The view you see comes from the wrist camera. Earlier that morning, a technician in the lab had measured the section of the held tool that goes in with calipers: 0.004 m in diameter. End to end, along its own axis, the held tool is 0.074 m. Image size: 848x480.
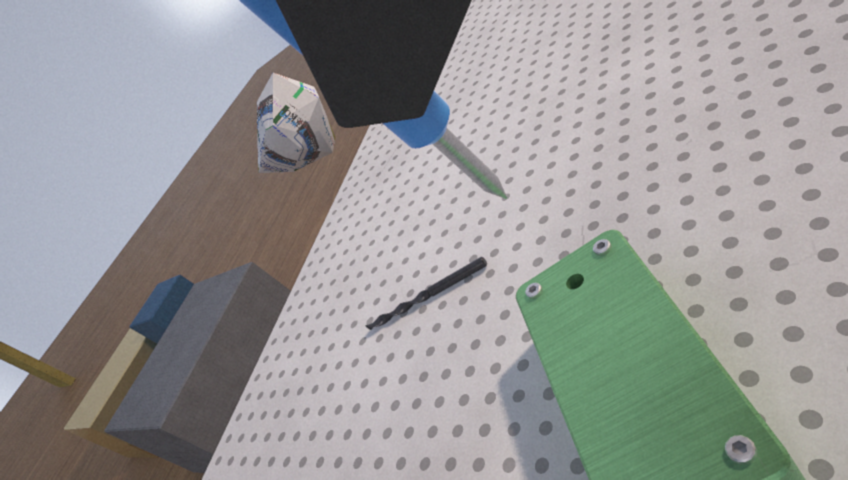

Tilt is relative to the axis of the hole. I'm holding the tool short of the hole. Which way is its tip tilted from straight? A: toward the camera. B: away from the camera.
B
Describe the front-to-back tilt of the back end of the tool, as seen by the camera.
Leaning toward the camera
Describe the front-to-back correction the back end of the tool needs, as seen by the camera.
Leaning away from the camera
